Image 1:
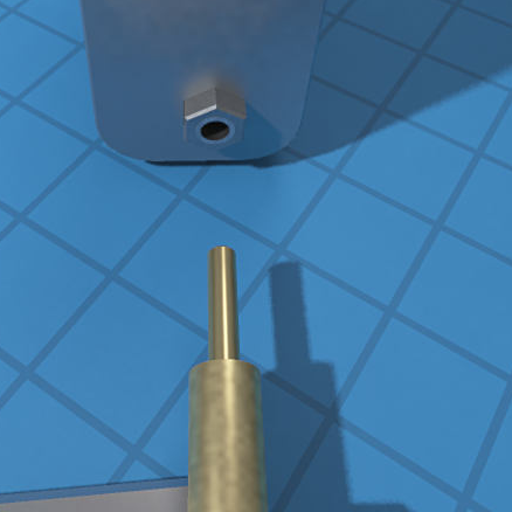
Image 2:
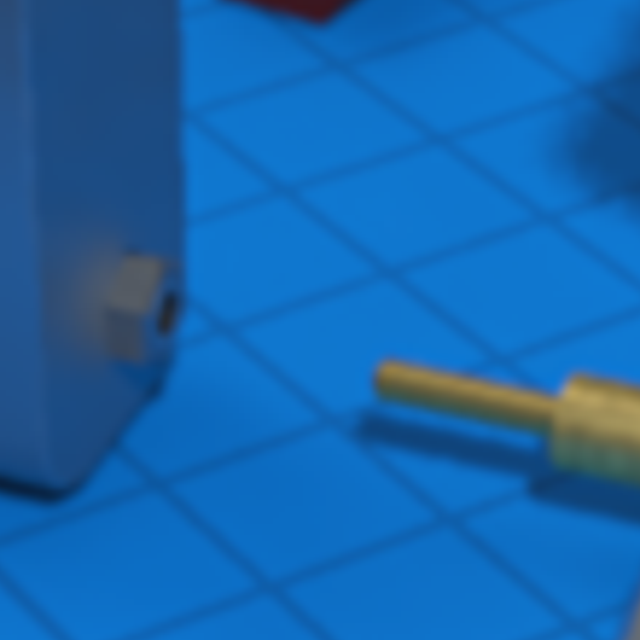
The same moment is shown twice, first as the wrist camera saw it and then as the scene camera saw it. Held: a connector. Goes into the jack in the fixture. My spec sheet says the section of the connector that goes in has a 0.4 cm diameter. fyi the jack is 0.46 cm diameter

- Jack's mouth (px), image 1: (215, 130)
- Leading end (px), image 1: (221, 250)
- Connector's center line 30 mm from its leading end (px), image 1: (227, 476)
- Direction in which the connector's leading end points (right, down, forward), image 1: [0.00, -0.77, 0.64]
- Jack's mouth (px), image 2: (167, 313)
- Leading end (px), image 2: (377, 378)
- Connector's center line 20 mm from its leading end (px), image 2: (589, 425)
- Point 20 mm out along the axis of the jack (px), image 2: (373, 355)
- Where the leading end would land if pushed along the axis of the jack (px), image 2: (167, 335)
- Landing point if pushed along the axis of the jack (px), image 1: (214, 140)

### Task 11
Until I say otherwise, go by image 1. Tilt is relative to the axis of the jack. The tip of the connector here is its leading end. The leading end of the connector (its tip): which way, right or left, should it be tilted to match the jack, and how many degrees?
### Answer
Left, 2°

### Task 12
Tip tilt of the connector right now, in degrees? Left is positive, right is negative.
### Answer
-2°

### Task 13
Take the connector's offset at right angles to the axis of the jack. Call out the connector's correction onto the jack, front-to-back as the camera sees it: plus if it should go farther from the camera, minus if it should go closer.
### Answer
-2.3 mm

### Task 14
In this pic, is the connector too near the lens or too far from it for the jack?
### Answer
Too far

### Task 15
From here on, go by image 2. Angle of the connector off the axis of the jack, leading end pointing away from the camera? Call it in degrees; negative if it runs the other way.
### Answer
2

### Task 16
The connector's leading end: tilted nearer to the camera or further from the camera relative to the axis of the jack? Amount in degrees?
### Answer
Further, 2 deg
